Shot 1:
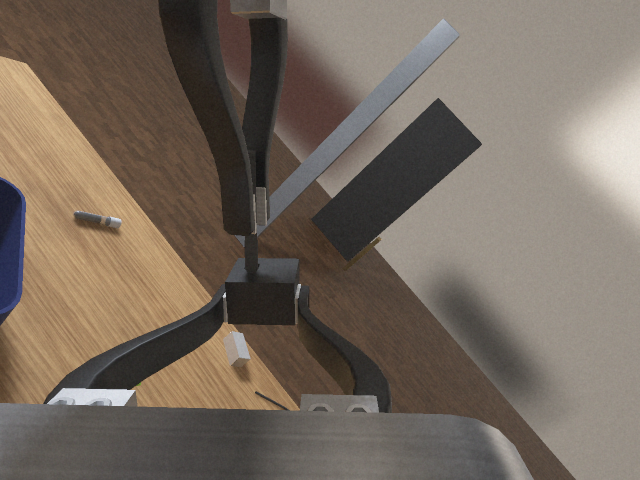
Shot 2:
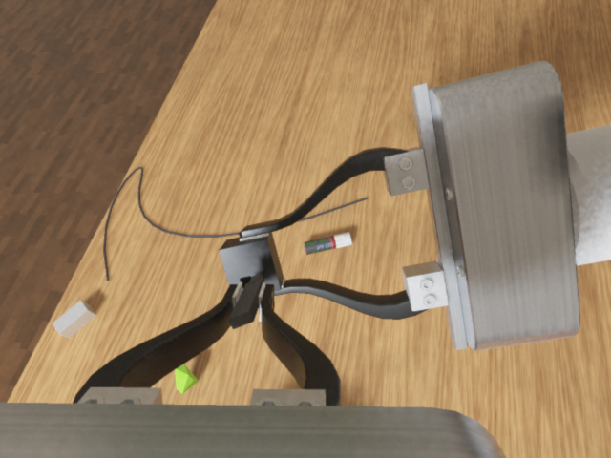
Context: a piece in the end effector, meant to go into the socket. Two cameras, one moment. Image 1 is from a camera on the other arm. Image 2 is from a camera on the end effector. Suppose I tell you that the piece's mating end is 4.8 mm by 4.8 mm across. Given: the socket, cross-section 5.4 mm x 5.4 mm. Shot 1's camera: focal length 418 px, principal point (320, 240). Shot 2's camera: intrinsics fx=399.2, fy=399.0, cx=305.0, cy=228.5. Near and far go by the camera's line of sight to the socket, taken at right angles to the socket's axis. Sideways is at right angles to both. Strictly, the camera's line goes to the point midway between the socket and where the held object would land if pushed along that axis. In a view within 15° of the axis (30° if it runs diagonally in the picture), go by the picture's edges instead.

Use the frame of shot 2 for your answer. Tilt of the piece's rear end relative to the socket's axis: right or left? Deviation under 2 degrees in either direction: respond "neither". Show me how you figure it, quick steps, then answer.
Tip at (259, 278)
30 mm back along its center line: (247, 304)
If it were straight, that would be at (248, 306)
The difference has a component of 1.5 px left
At about 2.62 px/mm, that's 1.5 / 2.62 = 0.6 mm
Its rear end leans asin(0.6 / 30) = 1° that way, so its tip points right
Final answer: neither
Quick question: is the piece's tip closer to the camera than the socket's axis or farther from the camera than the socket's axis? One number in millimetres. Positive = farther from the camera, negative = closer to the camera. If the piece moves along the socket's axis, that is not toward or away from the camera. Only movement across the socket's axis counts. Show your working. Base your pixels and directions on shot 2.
Shot 2: tip at (259, 278), socket at (246, 282)
Shot 1: tip at (251, 271), socket at (252, 266)
Let g be the gap along the axis, d the offset away from shot 2's camera, and s the offset to the right in shot 2
s ≈ 4.4 mm
In shot 2 it looks -3.9 mm out along the axis: 0.4 g + 0.91 d - 0.03 s = -3.9
In shot 1 it looks -1.8 mm out along the axis: 0.92 g + 0.29 d - 0.27 s = -1.8
Solving: g = 0.7 mm, d = -4.5 mm
Final answer: -4.5
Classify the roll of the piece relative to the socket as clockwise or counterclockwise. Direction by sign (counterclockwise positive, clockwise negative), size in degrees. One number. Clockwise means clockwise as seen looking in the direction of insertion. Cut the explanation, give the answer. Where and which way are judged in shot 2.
+10
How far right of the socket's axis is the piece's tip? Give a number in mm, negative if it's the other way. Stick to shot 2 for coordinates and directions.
+4.4
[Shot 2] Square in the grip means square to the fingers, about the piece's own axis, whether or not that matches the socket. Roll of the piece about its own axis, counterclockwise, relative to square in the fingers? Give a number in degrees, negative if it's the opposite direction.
+23
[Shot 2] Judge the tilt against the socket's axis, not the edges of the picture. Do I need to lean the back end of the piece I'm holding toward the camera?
No.
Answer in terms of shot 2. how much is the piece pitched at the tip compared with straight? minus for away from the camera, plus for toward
-2°
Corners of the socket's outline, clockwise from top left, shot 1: (246, 263), (260, 263), (257, 269), (243, 268)
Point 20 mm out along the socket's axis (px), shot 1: (249, 217)
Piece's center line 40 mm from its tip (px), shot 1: (249, 164)
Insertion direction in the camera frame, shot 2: [0.02, -0.25, 0.97]
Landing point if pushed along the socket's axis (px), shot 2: (259, 277)
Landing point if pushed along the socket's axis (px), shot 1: (251, 272)
